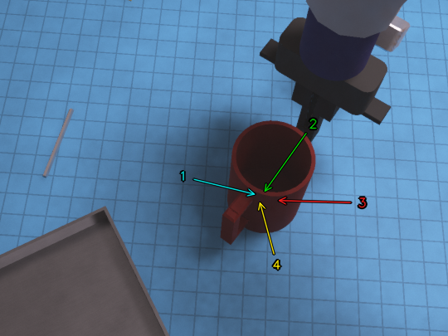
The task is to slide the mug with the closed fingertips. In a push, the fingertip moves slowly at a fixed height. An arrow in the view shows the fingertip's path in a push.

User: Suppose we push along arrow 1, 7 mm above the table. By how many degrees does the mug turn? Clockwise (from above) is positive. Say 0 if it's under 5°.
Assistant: 27
